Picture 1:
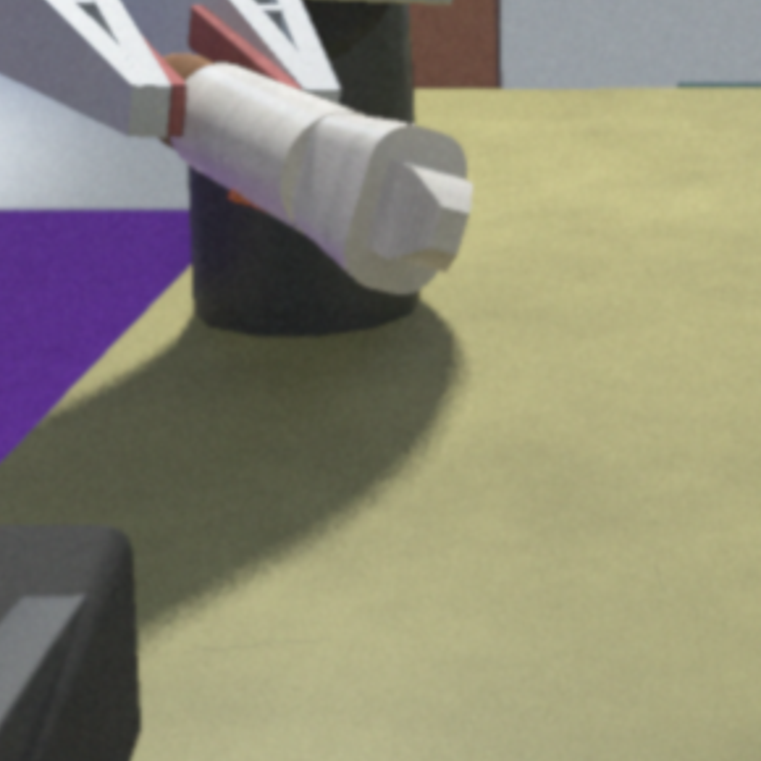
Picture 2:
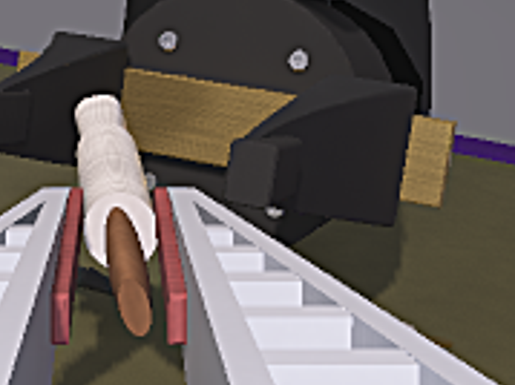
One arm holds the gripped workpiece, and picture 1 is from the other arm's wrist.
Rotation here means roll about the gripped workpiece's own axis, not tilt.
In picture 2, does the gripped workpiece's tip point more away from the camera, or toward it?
away

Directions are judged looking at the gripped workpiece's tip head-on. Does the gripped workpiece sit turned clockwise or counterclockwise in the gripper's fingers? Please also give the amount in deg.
13.7° clockwise

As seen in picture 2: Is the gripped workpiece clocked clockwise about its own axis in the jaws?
no

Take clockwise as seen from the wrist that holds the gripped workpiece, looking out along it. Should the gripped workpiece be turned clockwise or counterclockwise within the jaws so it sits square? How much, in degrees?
13.7° clockwise
